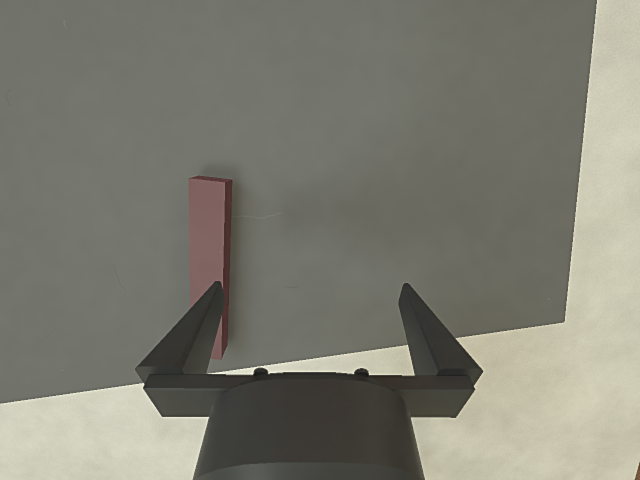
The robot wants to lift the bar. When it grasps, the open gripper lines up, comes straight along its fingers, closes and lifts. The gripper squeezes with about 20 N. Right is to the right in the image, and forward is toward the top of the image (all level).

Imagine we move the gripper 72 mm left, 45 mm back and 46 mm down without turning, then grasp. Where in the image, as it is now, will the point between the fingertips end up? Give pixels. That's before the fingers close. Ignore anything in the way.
[213, 319]

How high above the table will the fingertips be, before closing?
10 mm

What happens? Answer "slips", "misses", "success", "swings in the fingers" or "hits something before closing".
success

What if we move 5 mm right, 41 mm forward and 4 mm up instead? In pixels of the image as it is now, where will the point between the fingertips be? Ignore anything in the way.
[321, 219]

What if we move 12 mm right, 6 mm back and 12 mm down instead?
[334, 292]

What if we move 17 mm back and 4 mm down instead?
[312, 315]

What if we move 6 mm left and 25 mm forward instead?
[299, 248]

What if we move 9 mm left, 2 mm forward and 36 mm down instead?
[298, 262]

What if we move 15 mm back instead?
[312, 316]

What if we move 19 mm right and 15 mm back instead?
[348, 316]

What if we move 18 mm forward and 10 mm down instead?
[312, 253]
